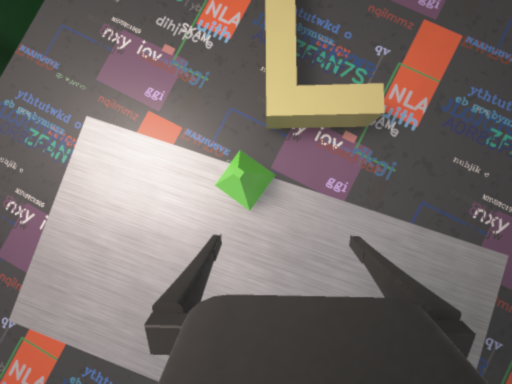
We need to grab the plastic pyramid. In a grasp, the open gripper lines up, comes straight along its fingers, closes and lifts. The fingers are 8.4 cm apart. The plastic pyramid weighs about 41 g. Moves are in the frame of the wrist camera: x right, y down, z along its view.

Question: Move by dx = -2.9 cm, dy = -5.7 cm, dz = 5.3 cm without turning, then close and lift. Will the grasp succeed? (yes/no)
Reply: no

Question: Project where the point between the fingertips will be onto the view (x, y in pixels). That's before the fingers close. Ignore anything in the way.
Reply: (245, 164)

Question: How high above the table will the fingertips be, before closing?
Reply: 3.5 cm

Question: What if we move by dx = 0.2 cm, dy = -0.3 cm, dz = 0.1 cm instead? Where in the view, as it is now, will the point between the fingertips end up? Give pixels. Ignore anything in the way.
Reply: (287, 235)

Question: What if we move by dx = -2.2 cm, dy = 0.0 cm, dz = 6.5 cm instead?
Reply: (252, 224)
